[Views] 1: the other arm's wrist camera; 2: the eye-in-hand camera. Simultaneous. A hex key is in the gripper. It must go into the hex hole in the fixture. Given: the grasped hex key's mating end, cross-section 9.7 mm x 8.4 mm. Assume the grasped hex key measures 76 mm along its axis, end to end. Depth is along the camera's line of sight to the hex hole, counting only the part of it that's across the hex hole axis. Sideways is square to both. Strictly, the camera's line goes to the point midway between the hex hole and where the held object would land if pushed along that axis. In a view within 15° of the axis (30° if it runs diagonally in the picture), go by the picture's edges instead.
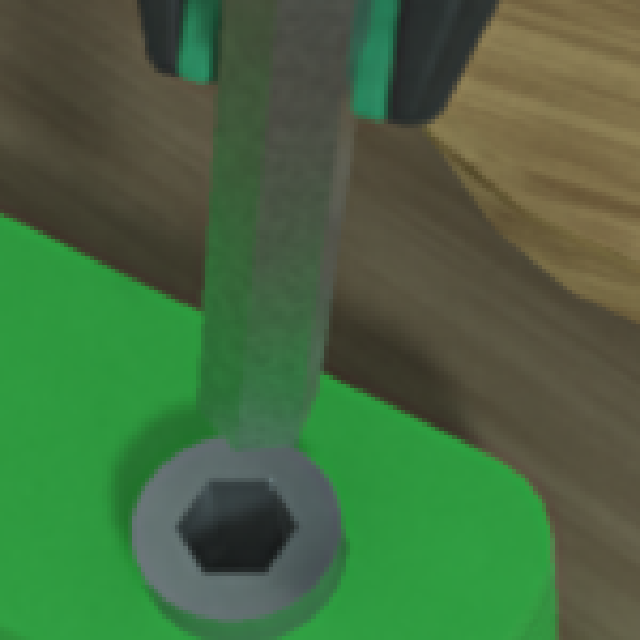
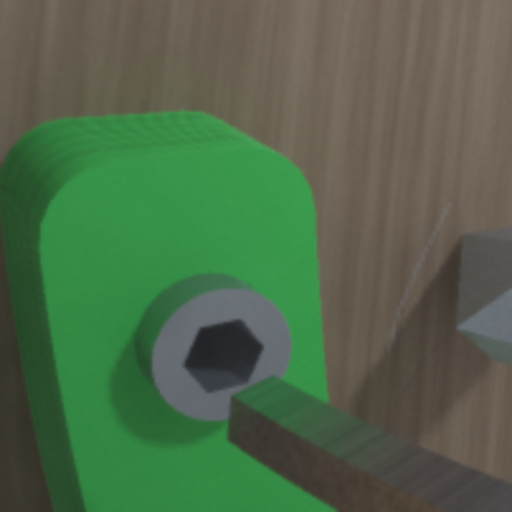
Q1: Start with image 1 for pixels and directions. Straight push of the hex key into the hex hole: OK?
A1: Not yet. Tilt the hex key's rear end 8 deg left and 7 deg to the far side, pivoting on its leading end. Turn it 11 deg clockwise, as seen from its rear end. Shift the hex key 3.9 mm left and 1.7 mm to the near side. Then guide it straight in.
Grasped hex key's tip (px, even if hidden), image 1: [257, 402]
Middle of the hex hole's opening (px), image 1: [236, 526]
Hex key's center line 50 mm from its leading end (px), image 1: [292, 64]
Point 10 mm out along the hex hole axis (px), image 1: [221, 465]
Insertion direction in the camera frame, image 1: [0.01, 0.37, 0.93]
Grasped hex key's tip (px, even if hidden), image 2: [264, 417]
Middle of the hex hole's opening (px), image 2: [224, 356]
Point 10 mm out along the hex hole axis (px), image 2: [272, 397]
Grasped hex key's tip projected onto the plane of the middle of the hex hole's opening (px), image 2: [190, 351]
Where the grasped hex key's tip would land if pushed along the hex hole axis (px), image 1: [278, 498]
